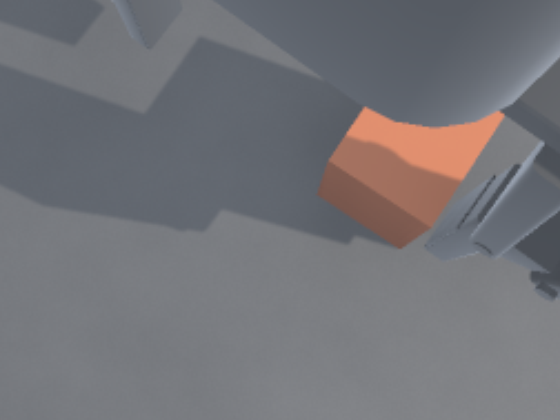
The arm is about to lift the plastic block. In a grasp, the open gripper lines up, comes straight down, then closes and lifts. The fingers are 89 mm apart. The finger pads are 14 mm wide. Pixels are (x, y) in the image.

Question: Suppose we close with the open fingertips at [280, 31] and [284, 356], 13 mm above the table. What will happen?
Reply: The fingers miss it, and close on air.
